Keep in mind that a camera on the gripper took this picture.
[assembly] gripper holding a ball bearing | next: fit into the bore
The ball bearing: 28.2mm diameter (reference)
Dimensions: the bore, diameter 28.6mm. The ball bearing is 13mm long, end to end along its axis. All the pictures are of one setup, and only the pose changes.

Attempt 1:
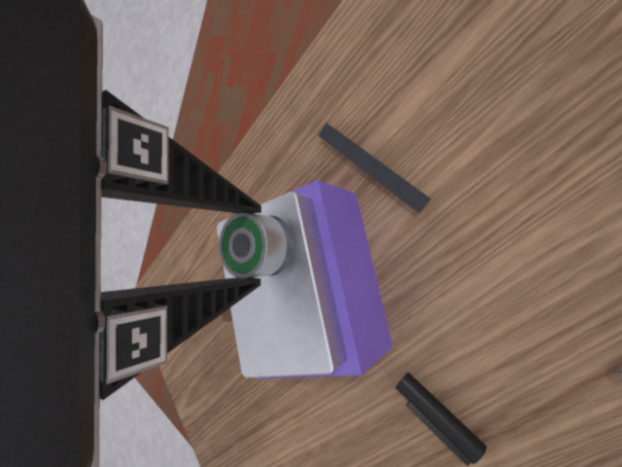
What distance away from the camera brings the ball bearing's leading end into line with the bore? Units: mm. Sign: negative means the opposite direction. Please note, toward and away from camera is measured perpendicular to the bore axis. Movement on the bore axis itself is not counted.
0.0

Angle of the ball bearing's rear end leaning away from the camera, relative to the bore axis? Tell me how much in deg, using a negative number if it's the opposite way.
0

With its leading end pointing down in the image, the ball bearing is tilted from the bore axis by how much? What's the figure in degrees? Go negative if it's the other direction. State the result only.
0
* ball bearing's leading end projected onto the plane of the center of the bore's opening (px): [268, 245]
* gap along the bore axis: 4.7 mm

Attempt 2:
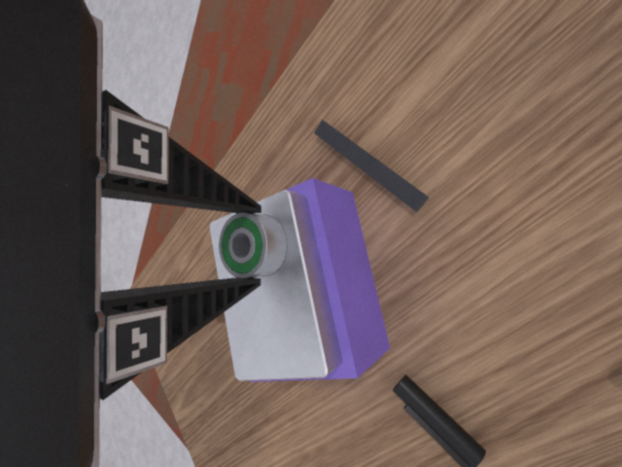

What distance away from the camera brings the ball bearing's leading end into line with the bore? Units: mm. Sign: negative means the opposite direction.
0.2

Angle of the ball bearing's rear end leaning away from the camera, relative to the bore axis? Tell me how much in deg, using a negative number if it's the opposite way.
0

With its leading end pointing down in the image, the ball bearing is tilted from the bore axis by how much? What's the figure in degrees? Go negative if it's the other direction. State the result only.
0
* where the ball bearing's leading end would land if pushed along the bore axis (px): [262, 245]
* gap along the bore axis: 0.2 mm

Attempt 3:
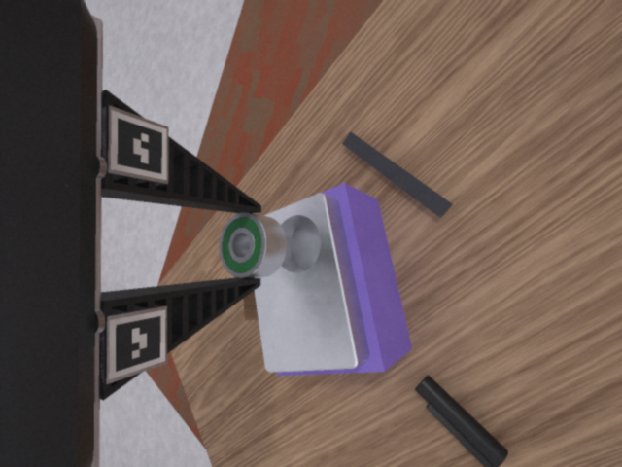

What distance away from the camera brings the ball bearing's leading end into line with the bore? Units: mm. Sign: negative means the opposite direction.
-6.4

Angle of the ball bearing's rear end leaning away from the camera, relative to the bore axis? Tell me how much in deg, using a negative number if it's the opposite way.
0

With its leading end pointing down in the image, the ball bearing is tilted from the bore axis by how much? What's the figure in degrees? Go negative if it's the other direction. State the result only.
0
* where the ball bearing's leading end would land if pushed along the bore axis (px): [285, 248]
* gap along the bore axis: 17.0 mm
